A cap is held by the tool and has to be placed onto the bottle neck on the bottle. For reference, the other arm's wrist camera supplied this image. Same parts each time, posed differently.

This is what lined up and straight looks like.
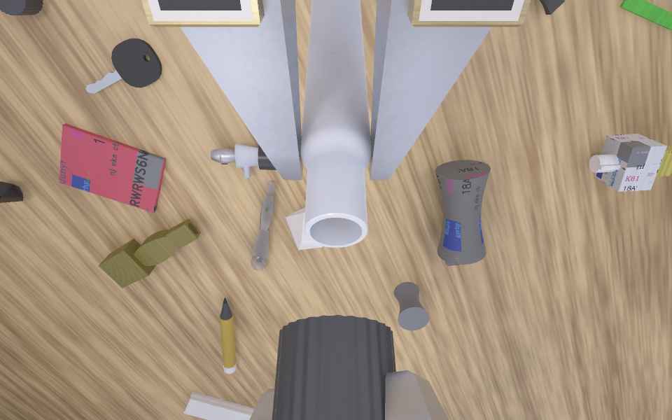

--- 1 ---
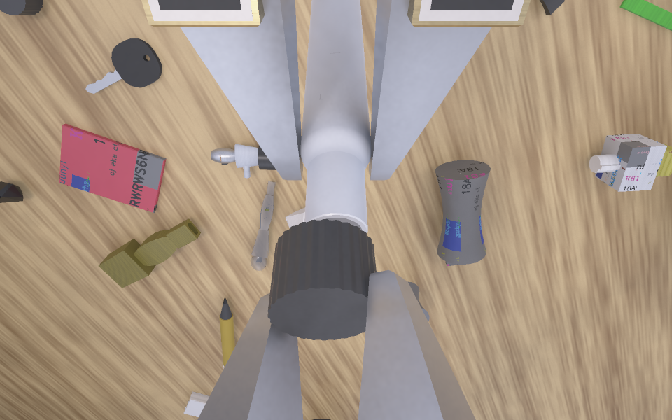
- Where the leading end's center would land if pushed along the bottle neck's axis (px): (325, 232)
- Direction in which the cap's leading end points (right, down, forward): [-0.01, -0.74, 0.67]

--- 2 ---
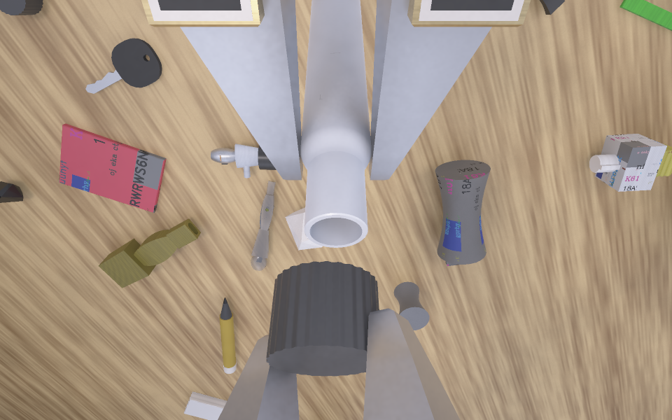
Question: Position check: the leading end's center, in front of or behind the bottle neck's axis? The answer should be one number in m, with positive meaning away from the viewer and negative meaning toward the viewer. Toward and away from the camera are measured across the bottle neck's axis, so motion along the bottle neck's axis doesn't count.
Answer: 0.0013
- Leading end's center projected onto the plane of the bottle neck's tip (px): (327, 235)
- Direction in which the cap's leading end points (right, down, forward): [0.01, -0.81, 0.59]
